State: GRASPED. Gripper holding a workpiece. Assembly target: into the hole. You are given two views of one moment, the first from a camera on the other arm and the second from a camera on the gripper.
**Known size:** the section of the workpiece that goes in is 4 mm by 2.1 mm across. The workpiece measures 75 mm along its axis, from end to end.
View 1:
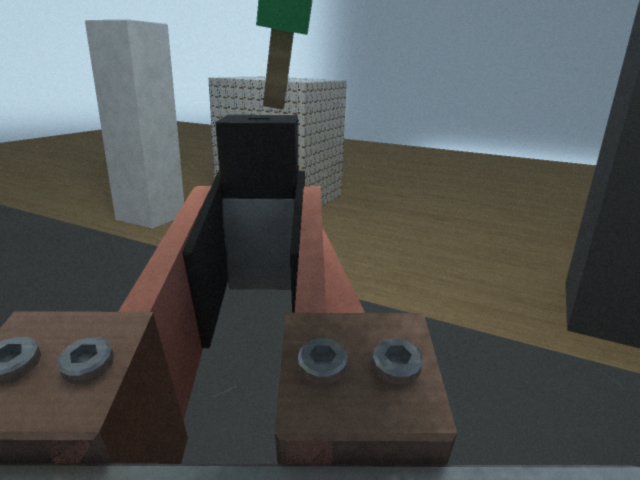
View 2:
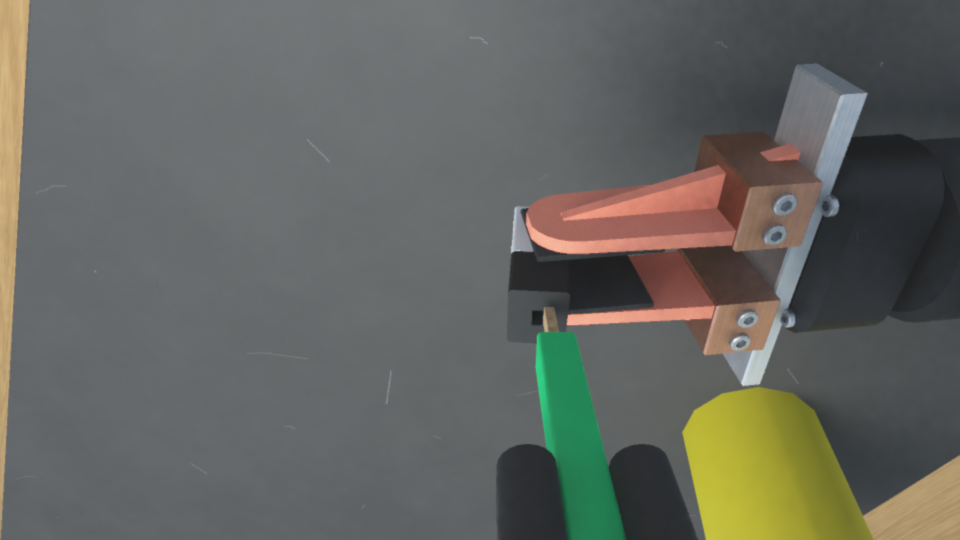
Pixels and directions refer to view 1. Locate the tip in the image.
(273, 107)
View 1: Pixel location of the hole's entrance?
(259, 118)
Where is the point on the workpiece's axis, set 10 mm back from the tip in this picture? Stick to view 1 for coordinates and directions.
(280, 52)
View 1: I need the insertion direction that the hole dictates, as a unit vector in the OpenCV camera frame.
[-0.01, 0.93, 0.38]
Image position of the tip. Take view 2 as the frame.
(548, 314)
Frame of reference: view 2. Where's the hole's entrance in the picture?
(537, 318)
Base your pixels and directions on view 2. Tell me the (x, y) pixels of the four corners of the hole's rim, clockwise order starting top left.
(532, 310), (543, 310), (542, 325), (531, 325)
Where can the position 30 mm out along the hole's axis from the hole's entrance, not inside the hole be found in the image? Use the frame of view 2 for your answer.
(535, 424)
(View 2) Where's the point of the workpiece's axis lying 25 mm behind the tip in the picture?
(562, 386)
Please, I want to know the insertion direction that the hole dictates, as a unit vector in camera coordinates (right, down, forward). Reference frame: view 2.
[0.09, -0.59, 0.80]
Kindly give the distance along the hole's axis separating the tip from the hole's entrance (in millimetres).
2 mm
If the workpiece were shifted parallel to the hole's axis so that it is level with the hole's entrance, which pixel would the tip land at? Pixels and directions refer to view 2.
(548, 307)
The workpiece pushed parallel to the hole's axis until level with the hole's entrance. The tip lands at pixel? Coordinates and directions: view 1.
(274, 120)
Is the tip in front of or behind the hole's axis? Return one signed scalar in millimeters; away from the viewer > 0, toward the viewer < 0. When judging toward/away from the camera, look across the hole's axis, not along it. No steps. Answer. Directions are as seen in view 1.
-3
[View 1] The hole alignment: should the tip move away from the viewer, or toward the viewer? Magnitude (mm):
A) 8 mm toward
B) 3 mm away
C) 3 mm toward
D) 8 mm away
B
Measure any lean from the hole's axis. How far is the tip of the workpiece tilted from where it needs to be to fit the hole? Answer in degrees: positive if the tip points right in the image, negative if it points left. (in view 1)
-8.6°
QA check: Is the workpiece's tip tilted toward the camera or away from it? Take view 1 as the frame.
The tip is tilted 6.0° away from the camera.
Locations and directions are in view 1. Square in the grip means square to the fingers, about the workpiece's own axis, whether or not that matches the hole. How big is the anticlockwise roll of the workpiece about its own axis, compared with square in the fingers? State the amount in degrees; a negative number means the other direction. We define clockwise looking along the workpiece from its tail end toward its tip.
0.0
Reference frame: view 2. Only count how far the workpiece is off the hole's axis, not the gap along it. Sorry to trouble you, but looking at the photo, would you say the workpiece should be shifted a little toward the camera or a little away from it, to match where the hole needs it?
away
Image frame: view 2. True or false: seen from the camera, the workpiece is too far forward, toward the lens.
True
